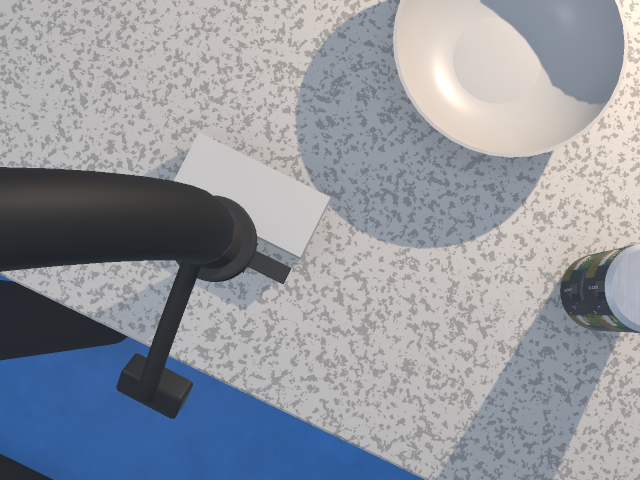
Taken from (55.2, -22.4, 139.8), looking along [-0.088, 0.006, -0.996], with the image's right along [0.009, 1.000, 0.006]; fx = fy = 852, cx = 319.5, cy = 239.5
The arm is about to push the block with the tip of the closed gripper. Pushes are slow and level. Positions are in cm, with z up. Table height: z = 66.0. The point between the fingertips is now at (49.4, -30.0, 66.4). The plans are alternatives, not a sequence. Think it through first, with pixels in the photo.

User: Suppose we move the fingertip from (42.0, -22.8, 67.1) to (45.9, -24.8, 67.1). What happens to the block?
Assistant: Center of mass: (250, 196)
Path: (309, 162) to (286, 207)
Looking along the push, its line passes 3.1 cm left of the center of mass.
Pushing on the left turns it clockwise.
Answer: It slides, and turns clockwise by about 20° (seen from above).

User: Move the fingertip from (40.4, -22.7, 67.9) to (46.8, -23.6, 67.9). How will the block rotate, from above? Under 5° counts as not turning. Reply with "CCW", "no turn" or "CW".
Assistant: Center of mass: (250, 196)
Path: (310, 142) to (300, 216)
Looking along the push, its line passes 4.4 cm left of the center of mass.
Pushing on the left turns it clockwise.
Answer: CW
